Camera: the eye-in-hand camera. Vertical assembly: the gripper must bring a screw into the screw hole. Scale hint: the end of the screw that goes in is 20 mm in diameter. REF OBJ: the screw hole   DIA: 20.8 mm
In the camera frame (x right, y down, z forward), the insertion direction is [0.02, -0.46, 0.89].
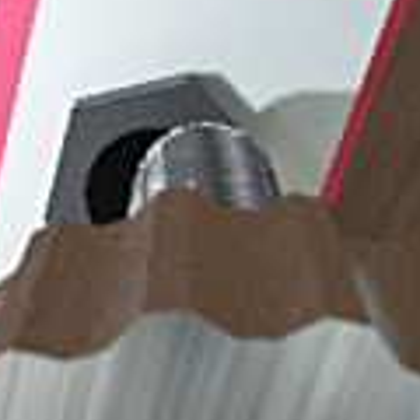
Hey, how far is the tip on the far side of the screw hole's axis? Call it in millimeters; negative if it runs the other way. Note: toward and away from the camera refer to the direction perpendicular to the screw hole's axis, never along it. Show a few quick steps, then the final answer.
Tip at (205, 192), screw hole at (153, 196)
Gap along the axis ≈ 14.0 mm
Pushed straight in, it lands at (205, 165)
Its miss has a component of 34.2 px closer to the camera
Scale that way ≈ 6.51 px/mm
Offset = 34.2 / 6.51 = 5.3 mm
So: -5.3
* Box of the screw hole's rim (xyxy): [85, 128, 221, 260]
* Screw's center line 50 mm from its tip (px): (209, 343)
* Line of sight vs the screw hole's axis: 17 degrees
